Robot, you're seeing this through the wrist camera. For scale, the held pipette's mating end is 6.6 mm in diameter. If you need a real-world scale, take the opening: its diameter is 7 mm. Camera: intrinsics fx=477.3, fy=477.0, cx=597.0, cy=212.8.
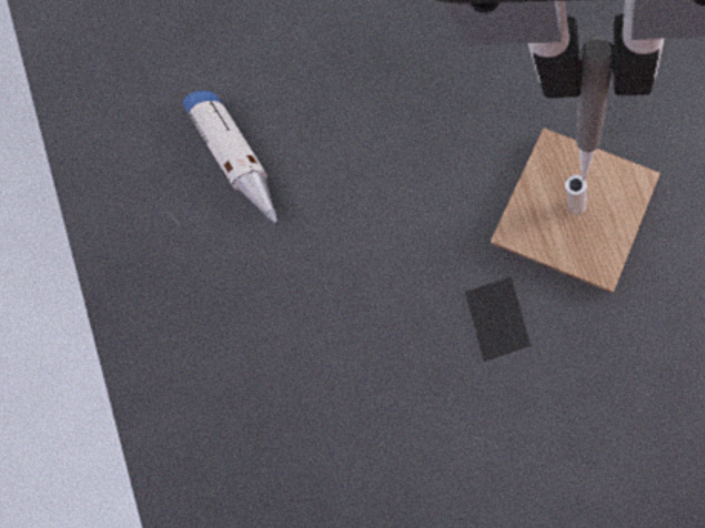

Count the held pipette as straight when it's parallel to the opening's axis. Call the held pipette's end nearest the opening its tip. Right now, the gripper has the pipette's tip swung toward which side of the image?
Left
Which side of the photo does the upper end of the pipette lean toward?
The right.
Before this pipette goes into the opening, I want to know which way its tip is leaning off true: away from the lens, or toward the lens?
Toward the lens
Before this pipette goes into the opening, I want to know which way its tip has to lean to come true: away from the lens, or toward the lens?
Away from the lens
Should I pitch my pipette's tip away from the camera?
Yes.
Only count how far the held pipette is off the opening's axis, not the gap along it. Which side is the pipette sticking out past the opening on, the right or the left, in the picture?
right
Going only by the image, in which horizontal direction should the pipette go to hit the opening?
Leftward
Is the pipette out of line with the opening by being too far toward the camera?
Yes
